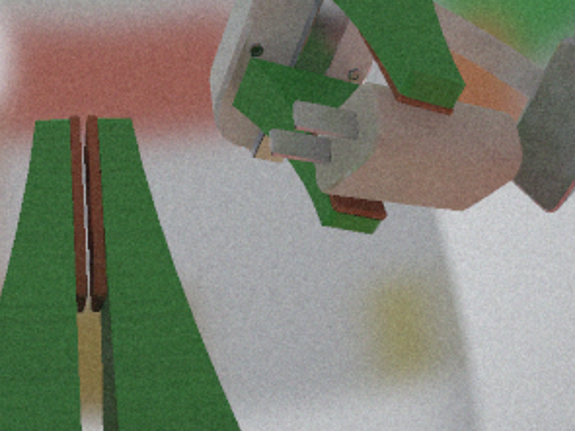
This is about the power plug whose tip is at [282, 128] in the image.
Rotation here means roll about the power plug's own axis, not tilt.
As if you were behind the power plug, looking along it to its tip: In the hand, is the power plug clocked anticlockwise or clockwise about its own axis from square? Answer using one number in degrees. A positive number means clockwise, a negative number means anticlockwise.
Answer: -24
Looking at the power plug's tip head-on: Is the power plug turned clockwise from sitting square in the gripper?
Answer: Yes
